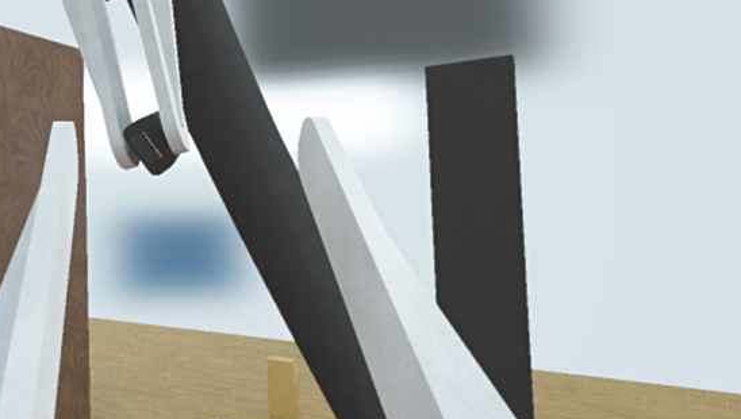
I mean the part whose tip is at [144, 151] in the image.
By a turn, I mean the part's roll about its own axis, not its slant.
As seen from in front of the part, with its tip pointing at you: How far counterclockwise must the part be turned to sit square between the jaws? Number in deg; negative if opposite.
-20
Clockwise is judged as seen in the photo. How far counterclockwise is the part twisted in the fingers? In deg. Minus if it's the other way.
20
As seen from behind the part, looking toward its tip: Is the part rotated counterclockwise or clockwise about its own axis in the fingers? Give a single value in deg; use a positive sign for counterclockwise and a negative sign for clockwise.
-20
